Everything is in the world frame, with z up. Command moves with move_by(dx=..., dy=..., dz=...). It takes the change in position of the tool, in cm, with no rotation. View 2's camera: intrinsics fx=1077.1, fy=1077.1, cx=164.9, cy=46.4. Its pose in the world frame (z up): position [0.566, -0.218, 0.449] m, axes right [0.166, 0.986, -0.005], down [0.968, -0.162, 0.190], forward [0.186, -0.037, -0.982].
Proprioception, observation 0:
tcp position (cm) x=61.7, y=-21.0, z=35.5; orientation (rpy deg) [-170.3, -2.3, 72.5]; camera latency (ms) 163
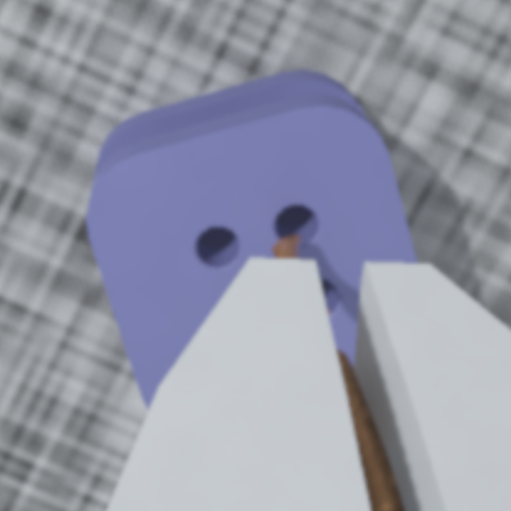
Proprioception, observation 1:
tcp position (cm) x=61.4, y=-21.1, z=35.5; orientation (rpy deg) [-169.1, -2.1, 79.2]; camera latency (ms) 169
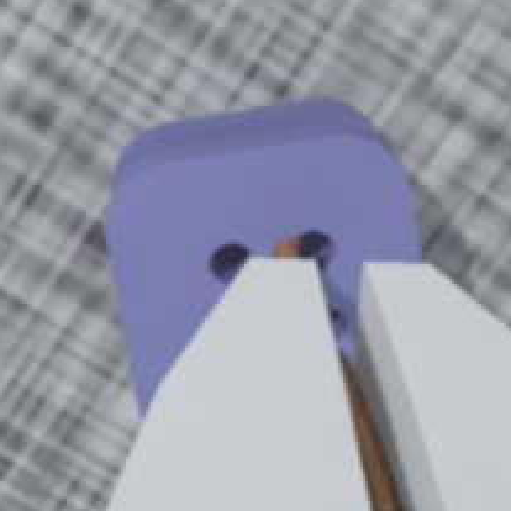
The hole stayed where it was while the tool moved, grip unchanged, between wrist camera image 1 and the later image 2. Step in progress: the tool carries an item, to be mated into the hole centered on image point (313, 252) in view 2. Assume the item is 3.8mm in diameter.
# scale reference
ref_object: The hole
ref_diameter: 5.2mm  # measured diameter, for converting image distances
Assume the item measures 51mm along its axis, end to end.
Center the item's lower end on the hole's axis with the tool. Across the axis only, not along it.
move_by(dx=0.3, dy=0.3, dz=0.0)
